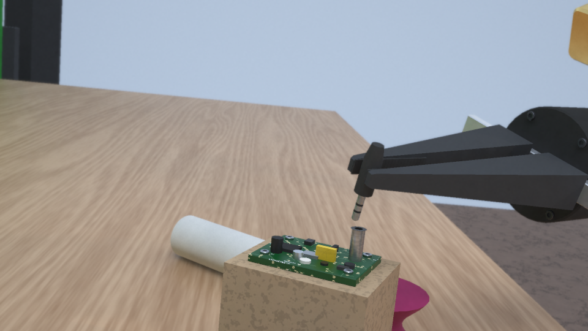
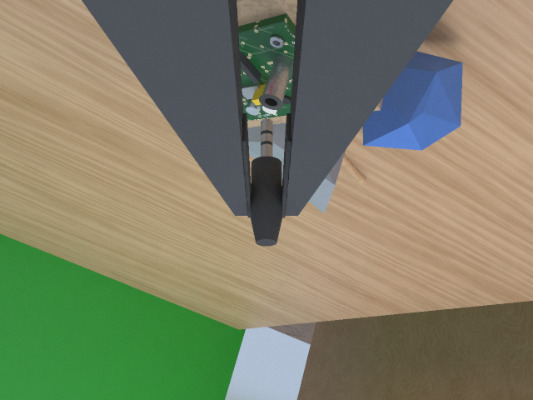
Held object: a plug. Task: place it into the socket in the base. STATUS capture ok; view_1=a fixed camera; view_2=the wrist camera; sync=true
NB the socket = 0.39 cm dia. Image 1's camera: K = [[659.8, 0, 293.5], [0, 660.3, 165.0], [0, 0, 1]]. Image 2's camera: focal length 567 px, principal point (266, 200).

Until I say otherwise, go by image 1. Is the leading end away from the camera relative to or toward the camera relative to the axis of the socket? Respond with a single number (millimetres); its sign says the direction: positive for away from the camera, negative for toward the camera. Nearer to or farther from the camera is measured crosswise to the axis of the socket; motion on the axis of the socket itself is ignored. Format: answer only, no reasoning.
-1.9
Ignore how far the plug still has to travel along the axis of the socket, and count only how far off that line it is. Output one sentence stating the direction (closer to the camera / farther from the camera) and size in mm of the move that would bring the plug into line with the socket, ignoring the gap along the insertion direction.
Move it 1.9 mm farther from the camera.
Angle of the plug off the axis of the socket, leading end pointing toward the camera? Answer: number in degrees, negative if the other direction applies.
-12.4
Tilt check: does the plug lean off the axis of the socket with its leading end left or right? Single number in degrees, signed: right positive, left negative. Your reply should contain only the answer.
-9.4
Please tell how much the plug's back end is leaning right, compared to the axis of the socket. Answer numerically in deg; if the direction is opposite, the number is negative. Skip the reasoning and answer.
9.4
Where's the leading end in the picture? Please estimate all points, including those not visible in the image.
(354, 219)
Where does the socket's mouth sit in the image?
(358, 228)
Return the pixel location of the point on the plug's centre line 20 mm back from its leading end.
(366, 180)
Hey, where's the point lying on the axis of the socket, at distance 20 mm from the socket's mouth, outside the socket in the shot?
(363, 186)
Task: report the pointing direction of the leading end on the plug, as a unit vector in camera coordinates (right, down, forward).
[-0.23, 0.89, 0.40]
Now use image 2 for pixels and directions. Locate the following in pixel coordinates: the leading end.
(266, 120)
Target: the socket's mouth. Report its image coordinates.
(271, 102)
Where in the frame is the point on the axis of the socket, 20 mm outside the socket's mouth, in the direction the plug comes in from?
(251, 160)
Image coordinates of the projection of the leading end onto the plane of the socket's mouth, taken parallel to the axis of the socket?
(270, 108)
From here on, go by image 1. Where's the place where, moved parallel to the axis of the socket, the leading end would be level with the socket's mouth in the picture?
(353, 229)
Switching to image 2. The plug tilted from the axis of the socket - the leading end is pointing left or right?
Left
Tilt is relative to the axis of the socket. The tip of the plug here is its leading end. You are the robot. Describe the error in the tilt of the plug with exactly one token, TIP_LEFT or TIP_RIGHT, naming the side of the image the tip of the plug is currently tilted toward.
TIP_LEFT
